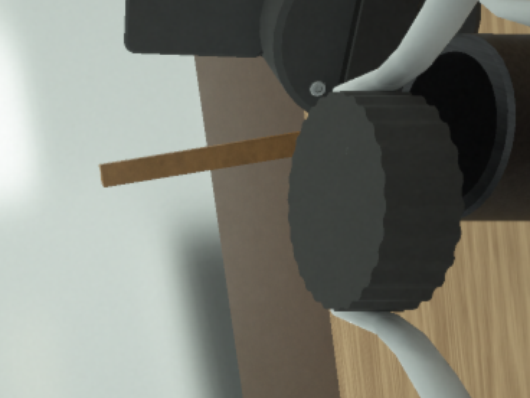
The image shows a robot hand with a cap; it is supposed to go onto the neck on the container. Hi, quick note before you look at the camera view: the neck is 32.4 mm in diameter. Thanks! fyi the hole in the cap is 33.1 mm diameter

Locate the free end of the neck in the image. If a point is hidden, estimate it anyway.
(442, 129)

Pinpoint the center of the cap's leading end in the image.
(391, 201)

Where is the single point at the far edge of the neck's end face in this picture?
(393, 133)

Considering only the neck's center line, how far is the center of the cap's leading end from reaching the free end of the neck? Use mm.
8.5 mm

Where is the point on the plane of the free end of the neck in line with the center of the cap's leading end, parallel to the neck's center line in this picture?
(438, 201)

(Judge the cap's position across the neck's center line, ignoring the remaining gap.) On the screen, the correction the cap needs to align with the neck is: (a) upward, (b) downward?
(a) upward

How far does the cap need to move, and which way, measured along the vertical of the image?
12.8 mm toward the top
